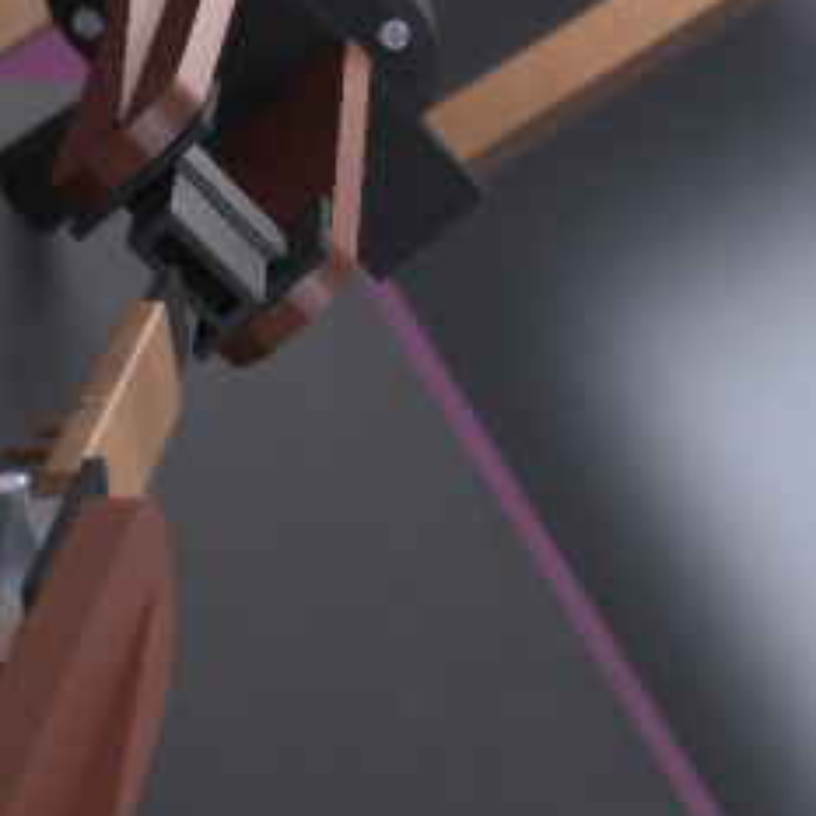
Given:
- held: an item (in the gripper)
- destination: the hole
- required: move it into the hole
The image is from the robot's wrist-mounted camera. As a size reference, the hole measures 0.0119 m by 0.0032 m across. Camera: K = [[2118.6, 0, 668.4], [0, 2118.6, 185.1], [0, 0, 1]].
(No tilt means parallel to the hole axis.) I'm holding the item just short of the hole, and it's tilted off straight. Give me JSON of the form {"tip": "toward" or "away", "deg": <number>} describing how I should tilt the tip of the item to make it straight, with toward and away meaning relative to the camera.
{"tip": "away", "deg": 5}

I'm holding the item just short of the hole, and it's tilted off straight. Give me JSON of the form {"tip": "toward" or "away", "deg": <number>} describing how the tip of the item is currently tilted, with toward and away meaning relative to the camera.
{"tip": "toward", "deg": 5}

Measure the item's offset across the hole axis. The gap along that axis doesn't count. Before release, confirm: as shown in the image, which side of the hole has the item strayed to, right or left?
Left

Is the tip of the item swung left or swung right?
It's swung right.

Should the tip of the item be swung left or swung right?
It should be swung left.

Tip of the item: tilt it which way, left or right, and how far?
7° to the left

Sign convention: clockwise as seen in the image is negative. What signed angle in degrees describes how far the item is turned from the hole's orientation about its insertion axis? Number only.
-35
